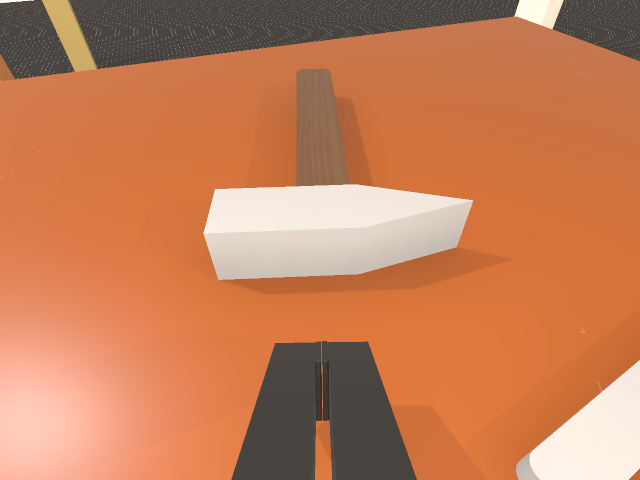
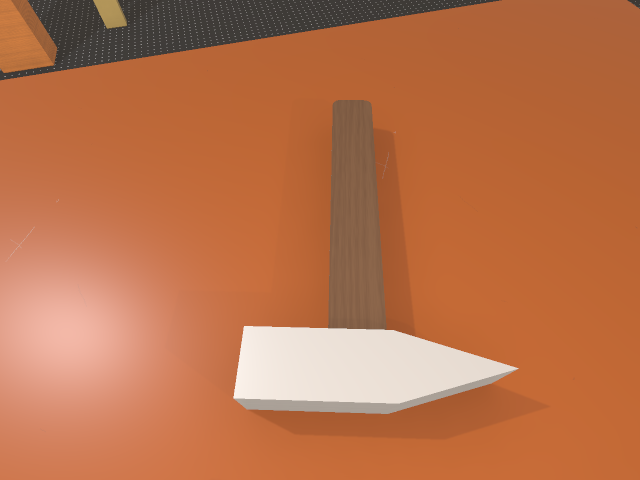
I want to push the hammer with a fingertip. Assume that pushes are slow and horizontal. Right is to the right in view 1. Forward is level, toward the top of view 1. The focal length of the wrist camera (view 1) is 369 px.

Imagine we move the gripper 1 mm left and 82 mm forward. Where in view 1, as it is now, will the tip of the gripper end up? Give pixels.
(318, 207)

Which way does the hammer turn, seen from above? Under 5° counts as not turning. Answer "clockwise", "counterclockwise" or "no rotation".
no rotation

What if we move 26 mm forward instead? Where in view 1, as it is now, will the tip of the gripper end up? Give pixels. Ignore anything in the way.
(321, 302)

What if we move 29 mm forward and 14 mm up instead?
(321, 271)
